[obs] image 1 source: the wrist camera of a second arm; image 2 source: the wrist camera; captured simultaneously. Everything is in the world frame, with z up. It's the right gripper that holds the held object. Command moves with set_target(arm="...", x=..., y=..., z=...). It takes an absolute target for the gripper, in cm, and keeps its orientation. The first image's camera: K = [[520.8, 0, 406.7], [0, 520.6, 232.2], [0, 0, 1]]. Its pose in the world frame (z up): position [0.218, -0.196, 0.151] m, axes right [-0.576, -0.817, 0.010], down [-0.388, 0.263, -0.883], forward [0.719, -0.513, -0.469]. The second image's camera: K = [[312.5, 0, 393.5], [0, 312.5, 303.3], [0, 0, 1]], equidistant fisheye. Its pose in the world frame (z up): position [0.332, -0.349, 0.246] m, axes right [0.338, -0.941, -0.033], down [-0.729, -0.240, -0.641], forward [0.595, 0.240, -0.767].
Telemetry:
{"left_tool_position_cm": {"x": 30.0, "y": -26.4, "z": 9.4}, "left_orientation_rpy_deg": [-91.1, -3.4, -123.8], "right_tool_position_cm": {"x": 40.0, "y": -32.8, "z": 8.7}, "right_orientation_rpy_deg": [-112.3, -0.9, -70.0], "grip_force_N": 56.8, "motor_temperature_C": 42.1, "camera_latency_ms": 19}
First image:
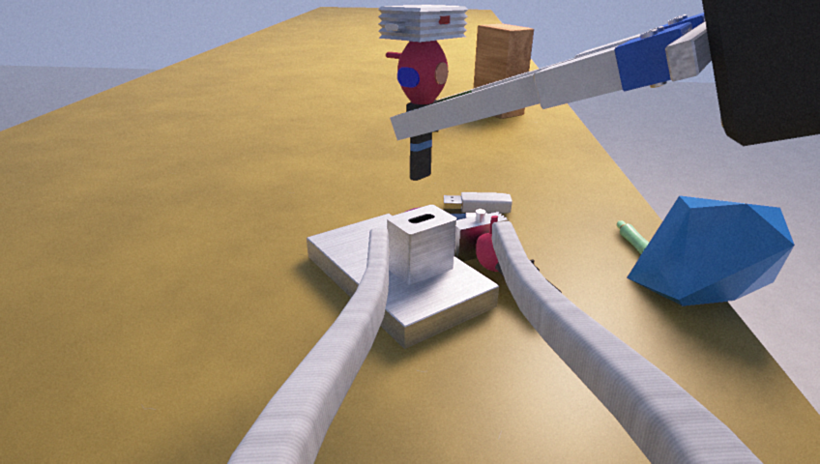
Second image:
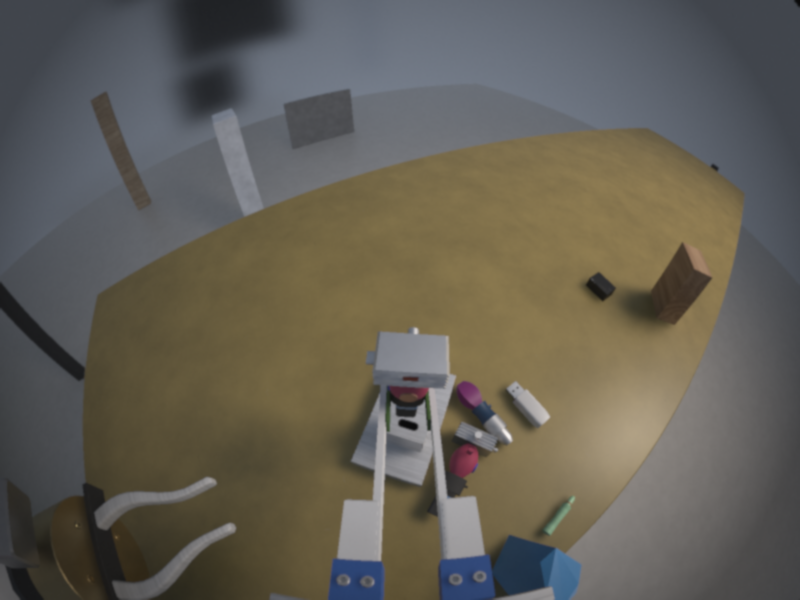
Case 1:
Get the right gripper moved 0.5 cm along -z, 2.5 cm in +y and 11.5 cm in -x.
set_target(arm="right", x=28.5, y=-30.3, z=8.2)
